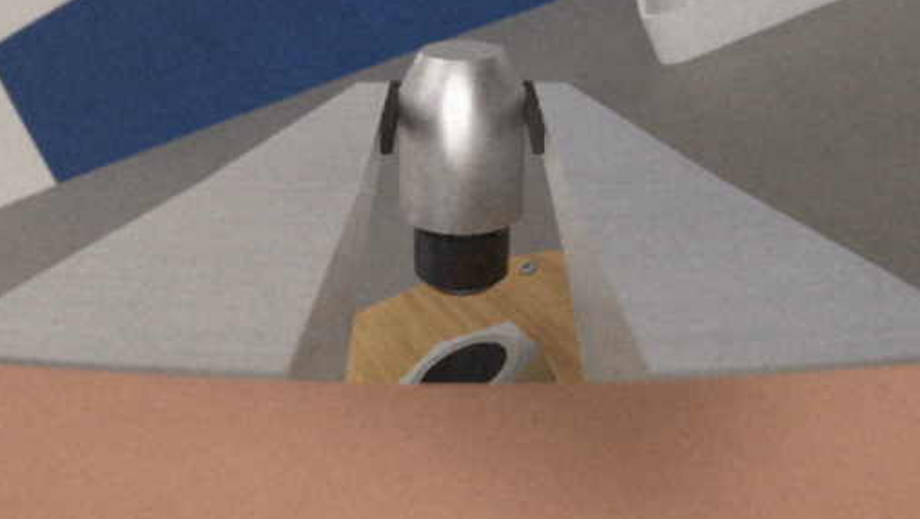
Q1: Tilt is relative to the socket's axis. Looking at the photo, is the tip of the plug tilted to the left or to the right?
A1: To the left.
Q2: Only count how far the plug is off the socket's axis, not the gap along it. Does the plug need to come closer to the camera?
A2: Yes.
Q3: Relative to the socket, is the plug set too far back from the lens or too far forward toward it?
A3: Too far back from the lens, 11 mm.
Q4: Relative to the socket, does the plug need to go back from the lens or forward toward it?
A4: Forward toward the lens, 11 mm.
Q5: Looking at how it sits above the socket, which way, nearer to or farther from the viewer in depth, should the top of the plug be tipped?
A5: Away from the viewer
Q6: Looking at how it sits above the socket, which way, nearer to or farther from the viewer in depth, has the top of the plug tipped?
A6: Toward the viewer
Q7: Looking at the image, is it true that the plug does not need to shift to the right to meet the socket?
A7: Yes
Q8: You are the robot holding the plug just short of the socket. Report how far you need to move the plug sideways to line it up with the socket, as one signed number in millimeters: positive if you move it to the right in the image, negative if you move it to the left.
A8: -8 mm
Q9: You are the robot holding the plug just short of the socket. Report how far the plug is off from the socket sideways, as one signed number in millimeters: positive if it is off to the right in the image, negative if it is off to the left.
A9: +8 mm
